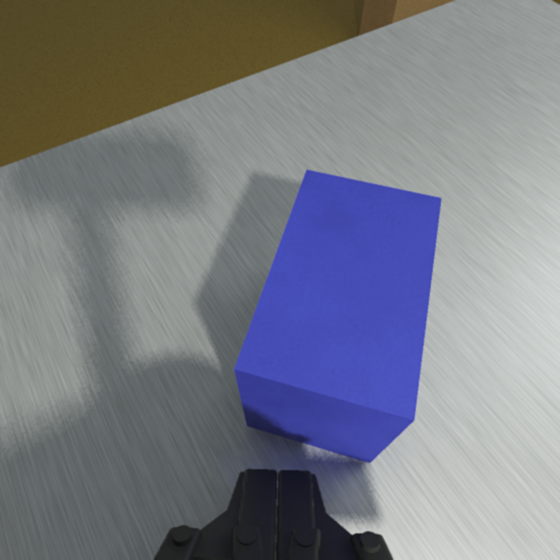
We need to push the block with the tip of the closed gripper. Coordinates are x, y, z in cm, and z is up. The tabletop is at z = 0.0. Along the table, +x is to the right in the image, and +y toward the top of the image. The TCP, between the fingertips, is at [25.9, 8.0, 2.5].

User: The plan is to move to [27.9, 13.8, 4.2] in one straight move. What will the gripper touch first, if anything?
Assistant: The block

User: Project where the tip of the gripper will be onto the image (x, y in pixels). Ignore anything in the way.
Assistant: [338, 294]

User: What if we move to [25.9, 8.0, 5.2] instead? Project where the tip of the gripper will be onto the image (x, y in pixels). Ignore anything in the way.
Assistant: [277, 480]

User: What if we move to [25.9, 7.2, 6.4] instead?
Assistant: [277, 511]
